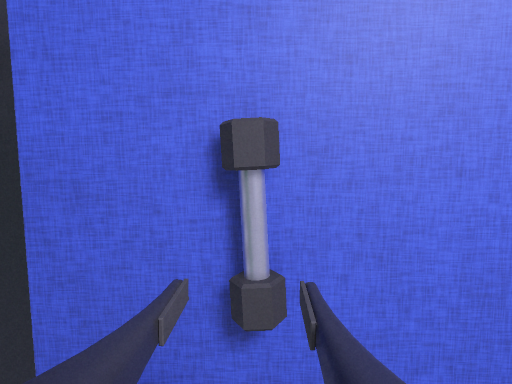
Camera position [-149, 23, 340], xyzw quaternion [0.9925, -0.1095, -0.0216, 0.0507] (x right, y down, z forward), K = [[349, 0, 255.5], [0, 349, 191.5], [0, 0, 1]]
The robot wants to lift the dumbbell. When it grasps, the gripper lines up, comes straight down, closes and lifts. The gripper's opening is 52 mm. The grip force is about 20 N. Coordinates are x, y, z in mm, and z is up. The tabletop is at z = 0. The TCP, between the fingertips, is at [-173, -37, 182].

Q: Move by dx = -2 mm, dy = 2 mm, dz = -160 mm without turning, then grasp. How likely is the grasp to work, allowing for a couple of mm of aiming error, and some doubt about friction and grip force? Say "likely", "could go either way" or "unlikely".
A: could go either way
